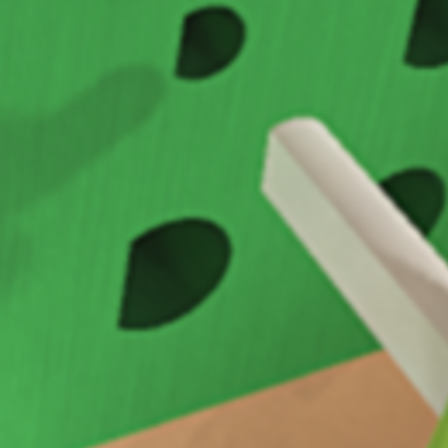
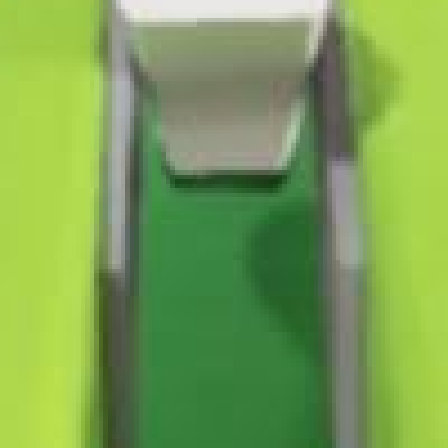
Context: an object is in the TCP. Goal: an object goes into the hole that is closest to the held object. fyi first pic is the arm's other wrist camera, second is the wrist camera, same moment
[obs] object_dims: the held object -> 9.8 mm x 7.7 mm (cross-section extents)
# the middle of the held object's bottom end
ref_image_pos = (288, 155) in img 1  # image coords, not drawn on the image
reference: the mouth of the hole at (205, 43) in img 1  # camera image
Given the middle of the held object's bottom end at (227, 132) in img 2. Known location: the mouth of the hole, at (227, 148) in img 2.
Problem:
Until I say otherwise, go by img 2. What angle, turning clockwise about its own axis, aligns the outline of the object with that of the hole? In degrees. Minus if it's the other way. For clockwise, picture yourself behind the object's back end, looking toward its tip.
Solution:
+2
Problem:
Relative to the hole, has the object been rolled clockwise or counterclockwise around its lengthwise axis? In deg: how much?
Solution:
2° counterclockwise
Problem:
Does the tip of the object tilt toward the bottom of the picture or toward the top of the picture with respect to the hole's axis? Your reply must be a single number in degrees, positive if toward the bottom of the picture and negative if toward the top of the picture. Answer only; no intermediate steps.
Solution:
0
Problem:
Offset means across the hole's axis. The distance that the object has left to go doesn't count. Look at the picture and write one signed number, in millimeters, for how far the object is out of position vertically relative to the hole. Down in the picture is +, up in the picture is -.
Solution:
+1.0 mm
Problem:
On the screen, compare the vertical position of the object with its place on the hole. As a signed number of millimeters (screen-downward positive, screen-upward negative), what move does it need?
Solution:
-1.0 mm
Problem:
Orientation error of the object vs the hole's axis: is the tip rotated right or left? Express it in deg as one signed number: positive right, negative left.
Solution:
0
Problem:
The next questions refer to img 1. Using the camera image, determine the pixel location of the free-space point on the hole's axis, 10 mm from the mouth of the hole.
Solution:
(238, 83)
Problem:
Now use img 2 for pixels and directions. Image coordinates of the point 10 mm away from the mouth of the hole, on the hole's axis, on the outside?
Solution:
(227, 137)
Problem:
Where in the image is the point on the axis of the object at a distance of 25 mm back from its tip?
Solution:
(226, 96)
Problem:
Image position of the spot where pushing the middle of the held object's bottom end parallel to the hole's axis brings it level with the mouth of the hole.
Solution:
(228, 161)
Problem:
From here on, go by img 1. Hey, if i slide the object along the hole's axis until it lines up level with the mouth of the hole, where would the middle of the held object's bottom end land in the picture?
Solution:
(197, 44)
